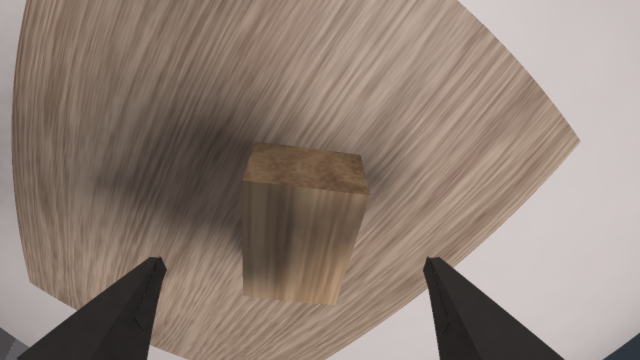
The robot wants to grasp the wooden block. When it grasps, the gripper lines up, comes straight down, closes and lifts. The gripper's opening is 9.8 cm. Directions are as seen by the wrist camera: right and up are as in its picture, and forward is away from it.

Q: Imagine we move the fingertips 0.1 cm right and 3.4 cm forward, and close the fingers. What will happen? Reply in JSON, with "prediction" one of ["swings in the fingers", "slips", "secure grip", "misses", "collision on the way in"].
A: {"prediction": "secure grip"}

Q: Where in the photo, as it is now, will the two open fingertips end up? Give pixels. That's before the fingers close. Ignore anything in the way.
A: (197, 247) and (404, 246)

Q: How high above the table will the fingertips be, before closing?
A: 2.5 cm
